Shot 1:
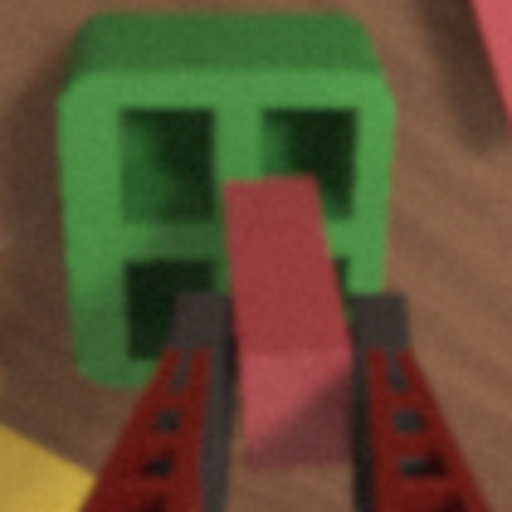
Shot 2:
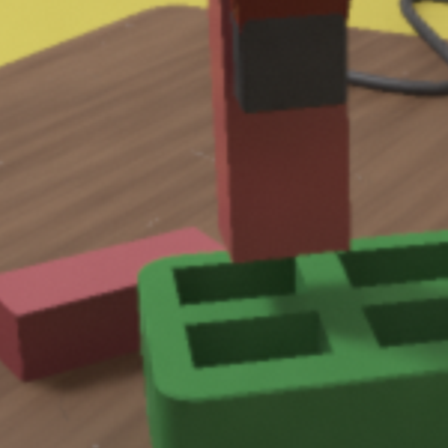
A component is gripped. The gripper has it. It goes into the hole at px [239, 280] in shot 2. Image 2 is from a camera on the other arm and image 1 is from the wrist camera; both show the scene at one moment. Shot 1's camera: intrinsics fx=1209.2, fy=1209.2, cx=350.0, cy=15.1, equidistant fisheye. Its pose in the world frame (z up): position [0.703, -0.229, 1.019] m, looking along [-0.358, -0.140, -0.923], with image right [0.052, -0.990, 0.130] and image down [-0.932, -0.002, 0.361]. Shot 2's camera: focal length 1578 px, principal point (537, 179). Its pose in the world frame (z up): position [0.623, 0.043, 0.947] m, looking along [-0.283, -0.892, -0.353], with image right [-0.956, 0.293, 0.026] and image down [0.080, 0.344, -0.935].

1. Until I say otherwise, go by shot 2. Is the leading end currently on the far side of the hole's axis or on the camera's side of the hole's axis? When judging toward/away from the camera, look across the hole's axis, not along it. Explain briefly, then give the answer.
Shot 2: leading end at (284, 241), hole at (239, 280)
Shot 1: leading end at (270, 231), hole at (308, 165)
Let g be the gap along the axis, d the offset away from shot 2's camera, and s the offset to the right in shot 2
s ≈ 9.1 mm
In shot 2 it looks 7.2 mm out along the axis: 0.91 g + 0.41 d - 0.01 s = 7.2
In shot 1 it looks -9.7 mm across the axis (right is positive): 0.94 d - 0.33 s = -9.7
Solving: g = 11.2 mm, d = -7.1 mm
Final answer: Camera's side

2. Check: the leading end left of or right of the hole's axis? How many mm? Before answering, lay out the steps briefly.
Leading end at (284, 241), hole at (239, 280)
Gap along the axis ≈ 11.1 mm
Pushed straight in, it lands at (285, 292)
Its miss has a component of 45.8 px right
Scale that way ≈ 5.04 px/mm
Offset = 45.8 / 5.04 = 9.1 mm
Final answer: Right, 9.1 mm

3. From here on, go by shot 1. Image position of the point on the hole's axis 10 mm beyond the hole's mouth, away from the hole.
(313, 190)

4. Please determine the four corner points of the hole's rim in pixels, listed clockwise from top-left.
(261, 106), (359, 106), (352, 220), (259, 222)

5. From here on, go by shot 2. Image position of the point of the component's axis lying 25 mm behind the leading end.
(280, 120)

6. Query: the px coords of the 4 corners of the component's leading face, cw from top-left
(218, 232), (332, 220), (351, 250), (232, 263)

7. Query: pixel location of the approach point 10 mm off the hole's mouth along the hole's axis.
(237, 234)

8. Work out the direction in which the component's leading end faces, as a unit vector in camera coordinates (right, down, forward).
[-0.03, 0.94, 0.35]

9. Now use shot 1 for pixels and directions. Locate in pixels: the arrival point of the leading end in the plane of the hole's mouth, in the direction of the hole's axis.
(266, 202)

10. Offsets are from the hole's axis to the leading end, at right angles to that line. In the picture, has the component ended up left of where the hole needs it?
Yes

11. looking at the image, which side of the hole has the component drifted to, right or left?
left
